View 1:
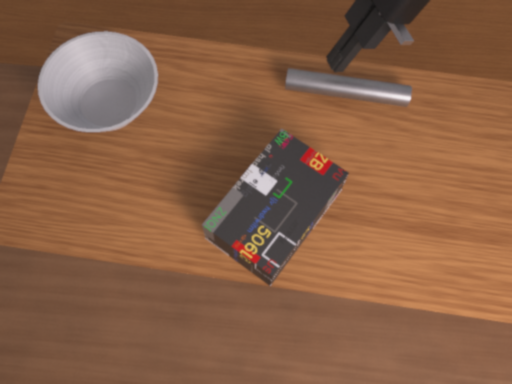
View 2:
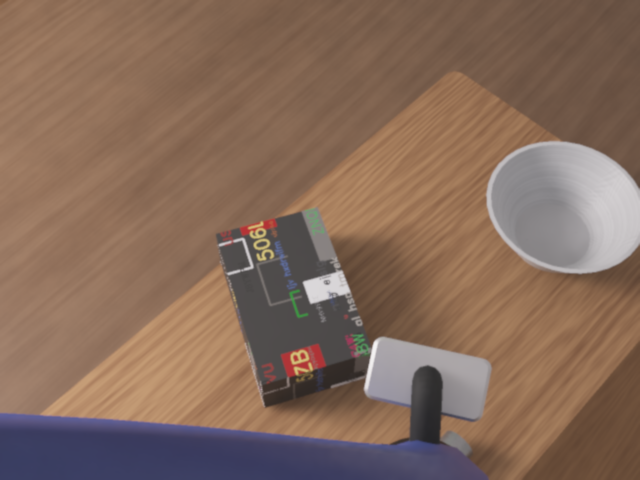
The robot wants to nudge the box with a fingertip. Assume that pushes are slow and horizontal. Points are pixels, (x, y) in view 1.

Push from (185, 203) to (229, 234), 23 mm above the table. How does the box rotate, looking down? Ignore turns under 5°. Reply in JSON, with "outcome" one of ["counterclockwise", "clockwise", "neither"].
{"outcome": "counterclockwise"}
